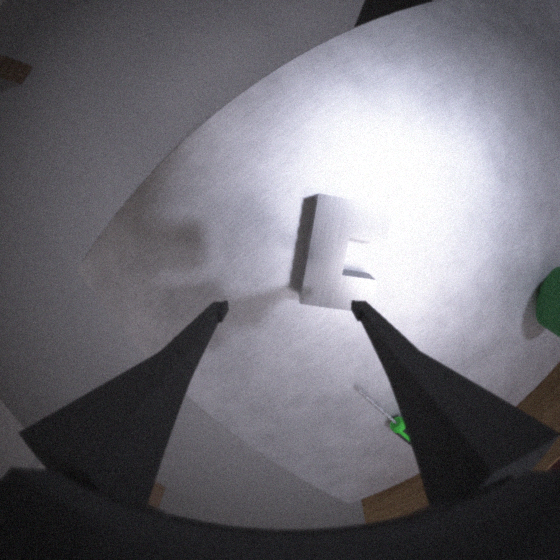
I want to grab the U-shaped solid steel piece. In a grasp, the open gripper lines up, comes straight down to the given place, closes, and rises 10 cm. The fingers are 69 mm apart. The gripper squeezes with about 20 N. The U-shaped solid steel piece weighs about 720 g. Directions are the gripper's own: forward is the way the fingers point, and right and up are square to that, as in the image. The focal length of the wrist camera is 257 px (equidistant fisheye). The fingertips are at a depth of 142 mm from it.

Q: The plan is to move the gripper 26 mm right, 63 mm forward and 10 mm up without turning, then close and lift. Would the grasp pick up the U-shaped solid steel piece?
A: Yes

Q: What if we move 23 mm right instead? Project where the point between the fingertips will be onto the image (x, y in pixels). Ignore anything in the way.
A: (331, 305)

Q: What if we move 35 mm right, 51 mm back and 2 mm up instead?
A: (380, 349)

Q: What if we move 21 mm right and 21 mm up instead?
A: (329, 267)

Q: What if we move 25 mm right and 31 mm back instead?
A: (344, 331)
